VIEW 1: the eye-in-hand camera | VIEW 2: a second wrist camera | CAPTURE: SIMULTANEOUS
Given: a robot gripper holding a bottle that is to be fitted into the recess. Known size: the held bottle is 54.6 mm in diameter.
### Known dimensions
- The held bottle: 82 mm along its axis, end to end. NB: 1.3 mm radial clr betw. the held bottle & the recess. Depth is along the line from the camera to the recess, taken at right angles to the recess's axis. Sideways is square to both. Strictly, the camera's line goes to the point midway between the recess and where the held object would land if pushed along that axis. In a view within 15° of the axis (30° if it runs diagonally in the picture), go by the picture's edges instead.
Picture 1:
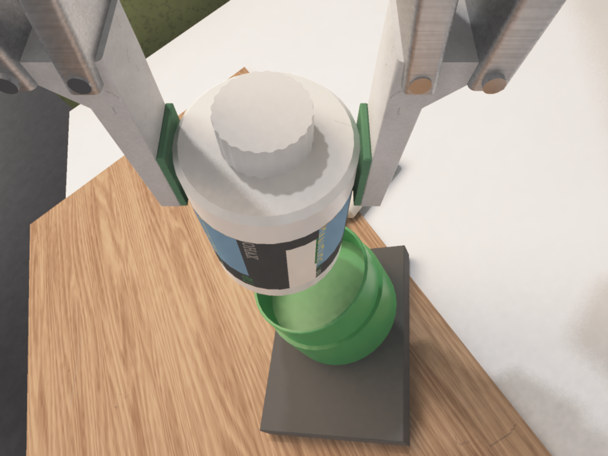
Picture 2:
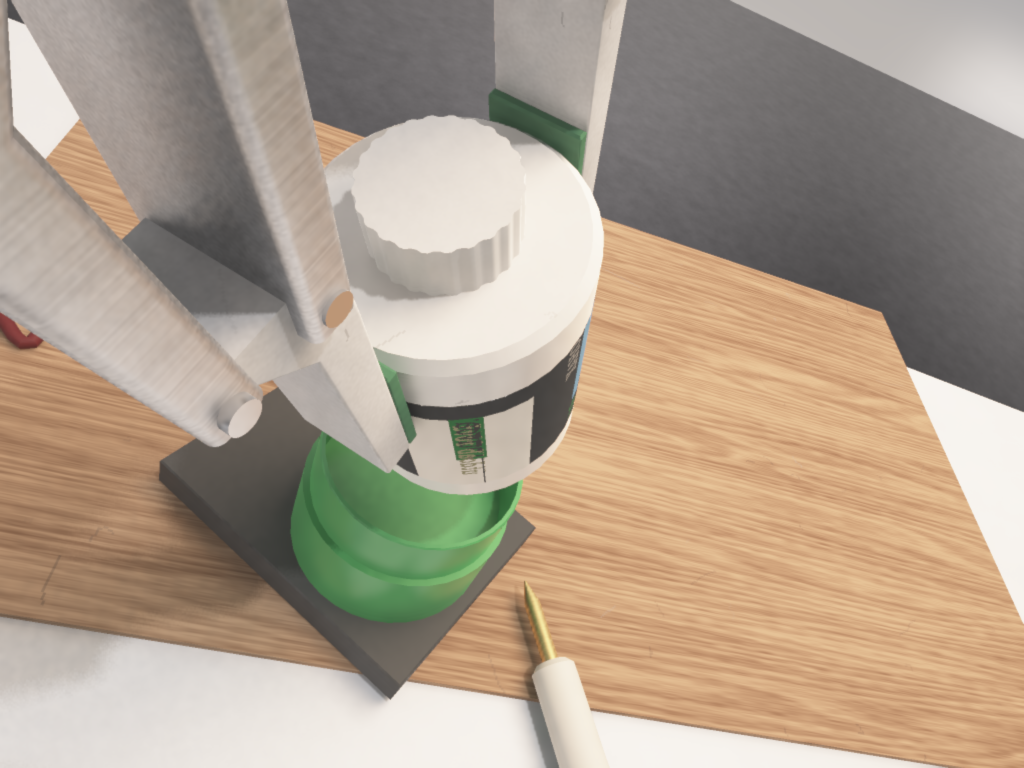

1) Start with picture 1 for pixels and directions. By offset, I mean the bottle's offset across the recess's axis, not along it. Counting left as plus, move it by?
1.8 mm

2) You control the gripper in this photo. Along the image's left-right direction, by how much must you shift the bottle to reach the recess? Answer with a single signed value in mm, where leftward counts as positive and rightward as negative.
+1.8 mm

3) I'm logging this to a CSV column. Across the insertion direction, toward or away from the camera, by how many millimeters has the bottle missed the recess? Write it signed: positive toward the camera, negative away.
-2.3

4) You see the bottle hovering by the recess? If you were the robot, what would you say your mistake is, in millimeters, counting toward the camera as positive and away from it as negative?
-2.3 mm

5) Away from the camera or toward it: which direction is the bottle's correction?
Toward the camera.

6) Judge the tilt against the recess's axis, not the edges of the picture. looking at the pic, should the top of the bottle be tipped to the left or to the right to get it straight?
left

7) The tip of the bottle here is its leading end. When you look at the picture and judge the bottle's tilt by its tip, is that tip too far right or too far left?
The tip is too far left.

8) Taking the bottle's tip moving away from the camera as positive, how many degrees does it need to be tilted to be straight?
-22°
